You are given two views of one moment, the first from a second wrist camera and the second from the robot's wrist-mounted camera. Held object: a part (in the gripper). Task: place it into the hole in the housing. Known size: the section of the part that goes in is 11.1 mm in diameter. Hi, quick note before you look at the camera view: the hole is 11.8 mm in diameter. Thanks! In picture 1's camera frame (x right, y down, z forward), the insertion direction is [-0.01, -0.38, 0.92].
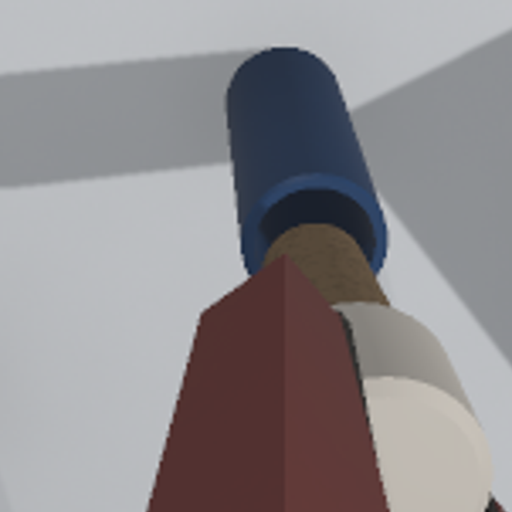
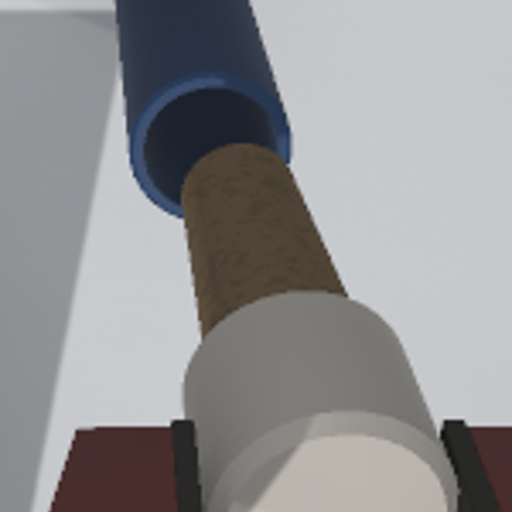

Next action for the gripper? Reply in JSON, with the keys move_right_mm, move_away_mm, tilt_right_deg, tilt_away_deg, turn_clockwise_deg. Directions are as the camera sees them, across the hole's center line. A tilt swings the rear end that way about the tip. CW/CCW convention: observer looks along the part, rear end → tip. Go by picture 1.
{"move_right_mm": 0.7, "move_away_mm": 1.4, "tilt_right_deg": -2, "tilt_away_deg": 4, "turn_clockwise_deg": 0}
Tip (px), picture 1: (313, 273)
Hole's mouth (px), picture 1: (315, 244)
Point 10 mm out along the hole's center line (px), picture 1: (324, 287)
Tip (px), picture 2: (238, 195)
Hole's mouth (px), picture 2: (210, 150)
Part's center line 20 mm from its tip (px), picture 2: (276, 325)
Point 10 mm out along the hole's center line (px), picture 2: (220, 198)
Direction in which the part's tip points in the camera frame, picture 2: [-0.07, -0.50, 0.86]
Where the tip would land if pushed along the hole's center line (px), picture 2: (228, 150)
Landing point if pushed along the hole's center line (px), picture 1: (305, 233)
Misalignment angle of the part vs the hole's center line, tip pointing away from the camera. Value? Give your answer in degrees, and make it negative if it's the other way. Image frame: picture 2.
-4
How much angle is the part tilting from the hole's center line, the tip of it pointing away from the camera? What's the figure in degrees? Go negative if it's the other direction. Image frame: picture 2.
-4
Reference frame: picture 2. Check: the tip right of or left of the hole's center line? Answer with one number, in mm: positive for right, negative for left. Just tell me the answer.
1.5
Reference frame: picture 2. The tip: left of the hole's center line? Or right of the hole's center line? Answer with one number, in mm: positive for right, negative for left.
1.5
